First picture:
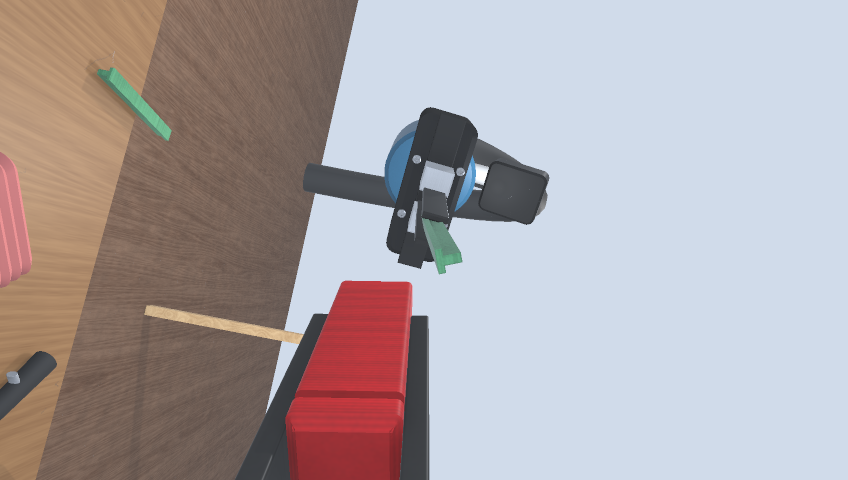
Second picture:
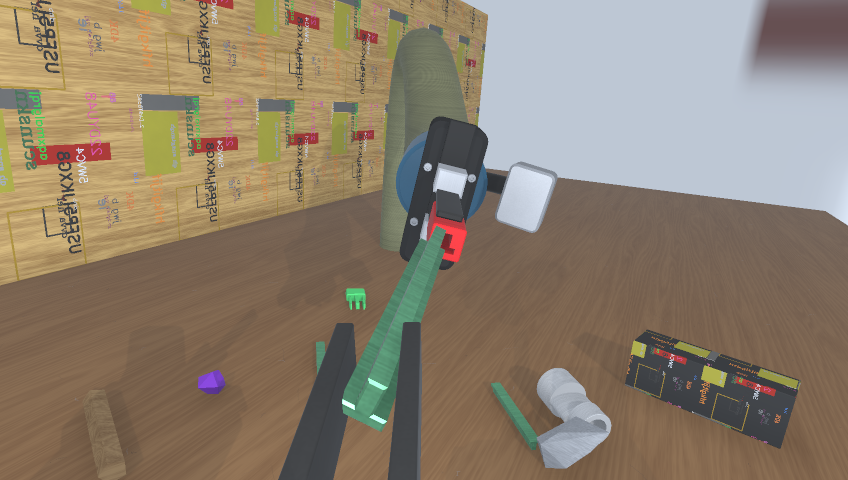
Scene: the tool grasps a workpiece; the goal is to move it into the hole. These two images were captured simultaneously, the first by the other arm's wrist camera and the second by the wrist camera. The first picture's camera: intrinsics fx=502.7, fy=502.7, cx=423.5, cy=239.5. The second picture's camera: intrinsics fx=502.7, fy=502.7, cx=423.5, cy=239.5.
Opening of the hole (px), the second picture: x=446, y=243
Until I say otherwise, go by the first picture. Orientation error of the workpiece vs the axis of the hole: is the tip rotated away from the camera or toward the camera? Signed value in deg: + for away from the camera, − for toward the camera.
-7
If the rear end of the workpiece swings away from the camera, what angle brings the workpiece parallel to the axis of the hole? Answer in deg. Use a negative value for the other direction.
-7
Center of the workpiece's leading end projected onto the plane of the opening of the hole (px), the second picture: x=435, y=198
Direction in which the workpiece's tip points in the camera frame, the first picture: [0.06, 0.19, -0.98]
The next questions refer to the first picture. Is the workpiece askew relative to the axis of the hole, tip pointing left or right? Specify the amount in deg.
Right, 4°
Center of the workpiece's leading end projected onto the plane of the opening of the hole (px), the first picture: x=460, y=353
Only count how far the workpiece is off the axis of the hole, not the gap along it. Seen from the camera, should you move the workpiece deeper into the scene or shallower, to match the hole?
Shallower
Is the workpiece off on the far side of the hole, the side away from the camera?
Yes
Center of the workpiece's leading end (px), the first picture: x=449, y=260
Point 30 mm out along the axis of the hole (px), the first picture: x=387, y=263
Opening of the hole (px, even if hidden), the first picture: x=377, y=312
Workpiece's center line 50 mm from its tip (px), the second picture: x=405, y=312
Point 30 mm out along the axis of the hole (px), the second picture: x=447, y=267
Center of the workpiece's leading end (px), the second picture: x=435, y=238
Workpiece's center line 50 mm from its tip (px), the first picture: x=436, y=232
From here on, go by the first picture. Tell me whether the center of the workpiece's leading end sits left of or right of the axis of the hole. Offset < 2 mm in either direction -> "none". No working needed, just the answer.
Right
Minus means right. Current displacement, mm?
-18.4 mm
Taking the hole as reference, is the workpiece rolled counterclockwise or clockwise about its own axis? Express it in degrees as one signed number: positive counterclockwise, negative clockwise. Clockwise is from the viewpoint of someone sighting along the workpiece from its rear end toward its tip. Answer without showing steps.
-11
